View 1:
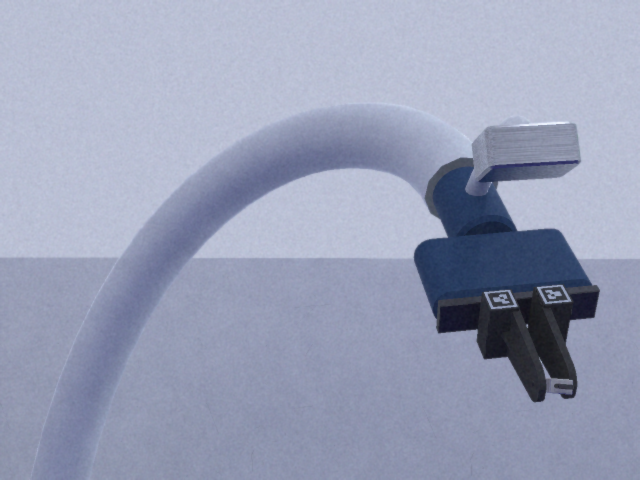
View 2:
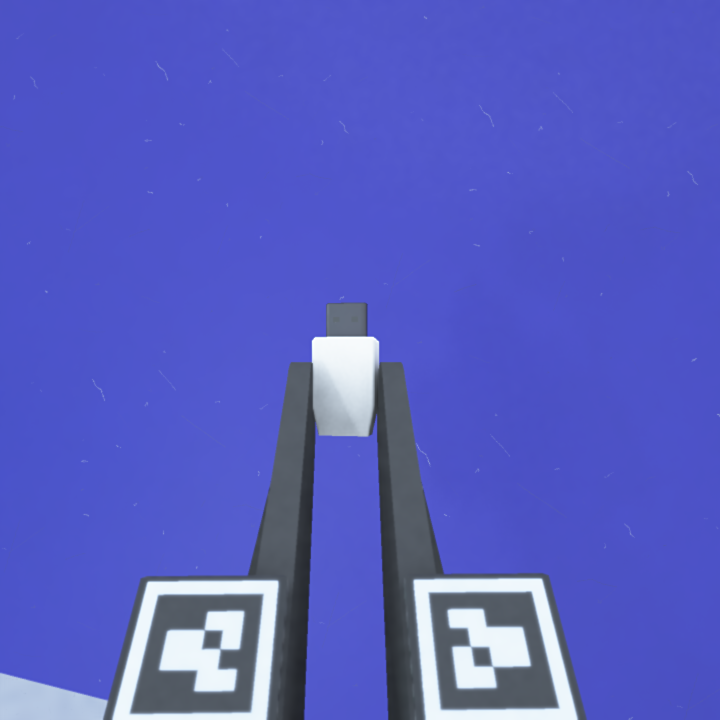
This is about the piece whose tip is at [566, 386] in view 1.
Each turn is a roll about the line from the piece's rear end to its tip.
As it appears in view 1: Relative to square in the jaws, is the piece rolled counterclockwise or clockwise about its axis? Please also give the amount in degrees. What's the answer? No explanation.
clockwise, 11 deg
